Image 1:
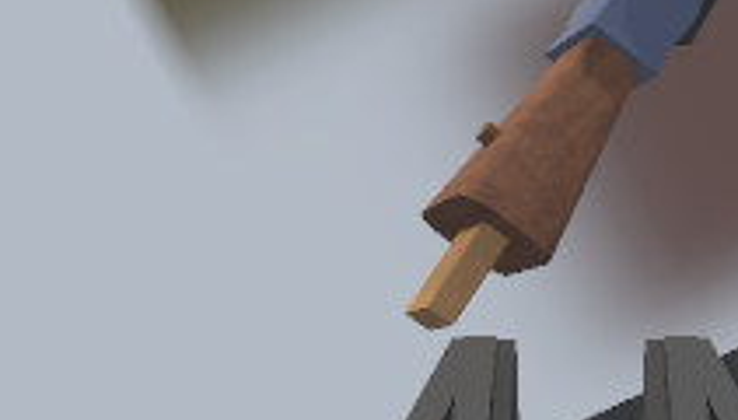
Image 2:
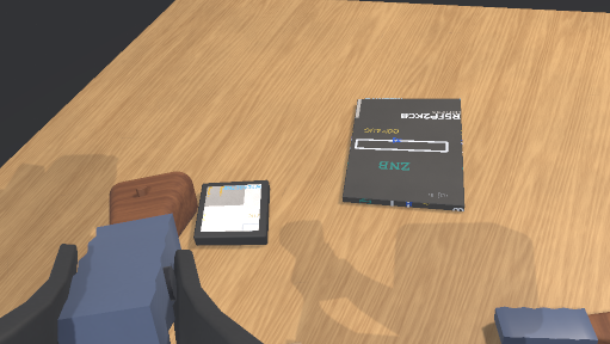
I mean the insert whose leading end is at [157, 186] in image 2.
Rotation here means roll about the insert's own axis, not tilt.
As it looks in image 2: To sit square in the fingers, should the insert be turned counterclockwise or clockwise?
Clockwise
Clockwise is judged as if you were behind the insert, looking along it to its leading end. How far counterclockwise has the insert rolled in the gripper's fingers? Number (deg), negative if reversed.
+17
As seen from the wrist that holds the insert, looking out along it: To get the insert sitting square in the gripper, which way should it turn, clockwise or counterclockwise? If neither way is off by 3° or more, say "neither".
Clockwise
